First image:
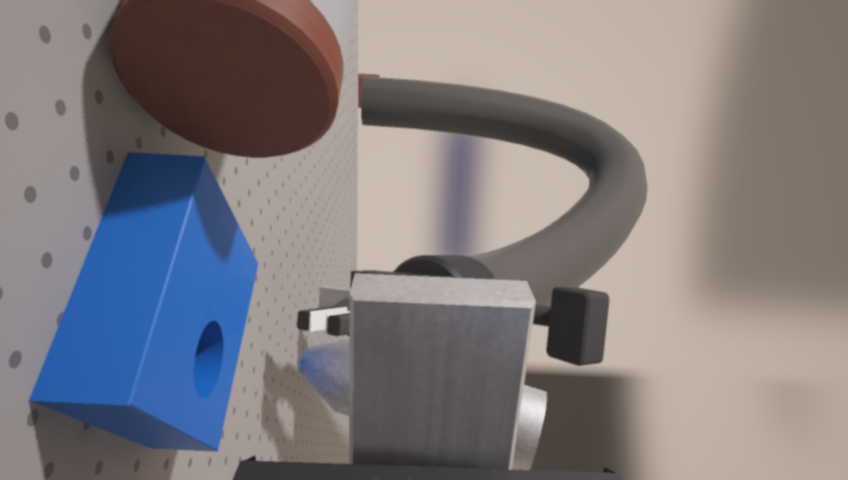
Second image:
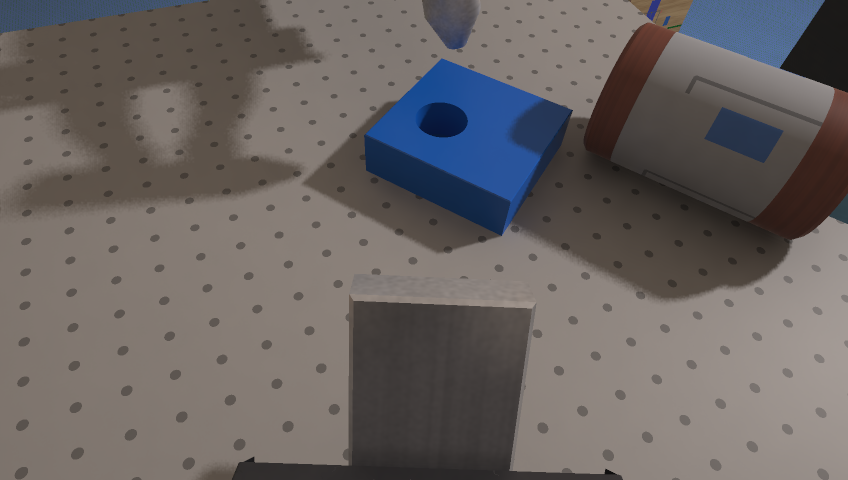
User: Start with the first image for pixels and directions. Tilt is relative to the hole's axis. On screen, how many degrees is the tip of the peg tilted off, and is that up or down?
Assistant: 14°, up

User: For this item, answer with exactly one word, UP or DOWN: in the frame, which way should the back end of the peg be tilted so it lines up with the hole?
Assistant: UP

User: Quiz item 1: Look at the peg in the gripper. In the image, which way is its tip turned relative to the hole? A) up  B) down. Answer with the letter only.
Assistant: A

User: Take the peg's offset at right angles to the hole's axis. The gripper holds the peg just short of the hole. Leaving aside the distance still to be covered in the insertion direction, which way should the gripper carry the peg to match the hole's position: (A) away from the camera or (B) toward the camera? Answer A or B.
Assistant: A

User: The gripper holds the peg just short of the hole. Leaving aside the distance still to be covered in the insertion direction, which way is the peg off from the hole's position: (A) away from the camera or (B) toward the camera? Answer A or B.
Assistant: B

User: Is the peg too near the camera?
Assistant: Yes

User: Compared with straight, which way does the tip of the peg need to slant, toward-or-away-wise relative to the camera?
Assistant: Toward the camera

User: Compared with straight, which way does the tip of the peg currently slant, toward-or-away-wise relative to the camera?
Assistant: Away from the camera

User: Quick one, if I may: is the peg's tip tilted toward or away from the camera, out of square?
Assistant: Away

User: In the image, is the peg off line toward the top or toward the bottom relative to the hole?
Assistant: Toward the top

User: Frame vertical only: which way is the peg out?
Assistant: Toward the top
